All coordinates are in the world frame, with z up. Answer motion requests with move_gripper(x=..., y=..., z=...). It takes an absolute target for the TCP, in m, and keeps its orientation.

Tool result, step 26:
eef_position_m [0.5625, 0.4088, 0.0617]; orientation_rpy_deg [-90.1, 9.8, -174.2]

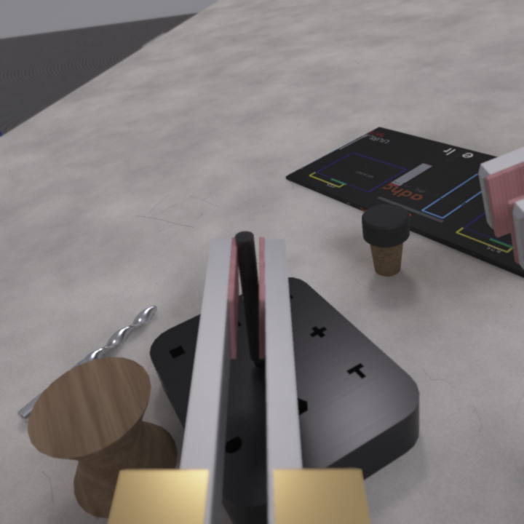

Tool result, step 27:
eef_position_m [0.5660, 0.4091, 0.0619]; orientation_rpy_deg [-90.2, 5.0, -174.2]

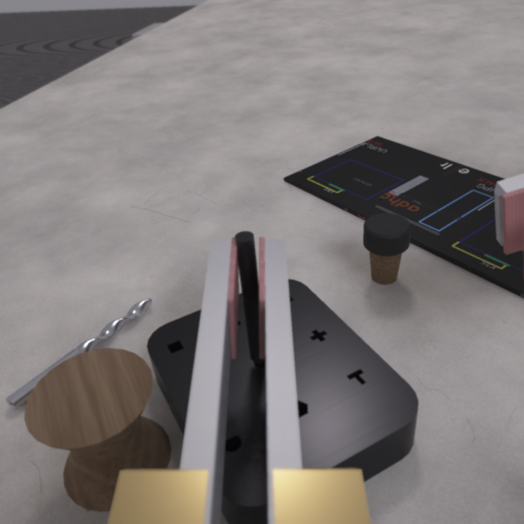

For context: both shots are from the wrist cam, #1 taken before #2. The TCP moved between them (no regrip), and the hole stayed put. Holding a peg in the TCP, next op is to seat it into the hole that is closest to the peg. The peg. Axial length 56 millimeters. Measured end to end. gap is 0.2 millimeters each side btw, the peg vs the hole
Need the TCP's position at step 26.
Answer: [0.5625, 0.4088, 0.0617]
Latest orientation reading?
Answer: [-90.2, 5.0, -174.2]
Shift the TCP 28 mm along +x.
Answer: move_gripper(x=0.5940, y=0.4091, z=0.0619)
